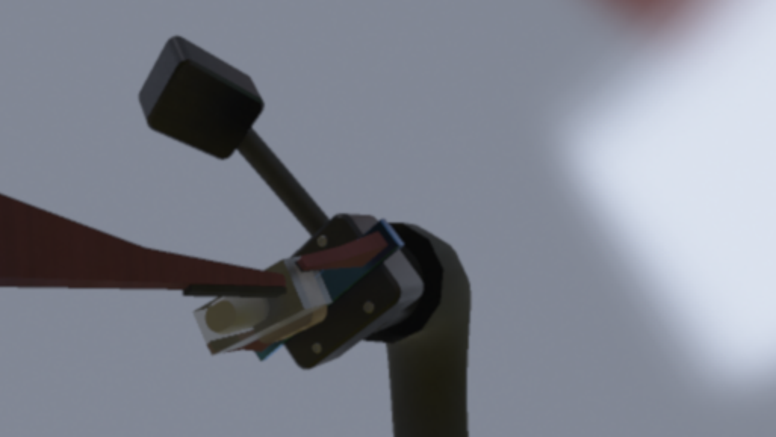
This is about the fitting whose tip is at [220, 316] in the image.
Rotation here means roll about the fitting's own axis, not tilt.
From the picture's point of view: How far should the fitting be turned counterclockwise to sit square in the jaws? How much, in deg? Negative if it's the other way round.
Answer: 13
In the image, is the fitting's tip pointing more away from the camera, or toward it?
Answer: toward
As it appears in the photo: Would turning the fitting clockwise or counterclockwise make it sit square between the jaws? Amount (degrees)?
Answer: 13 degrees counterclockwise
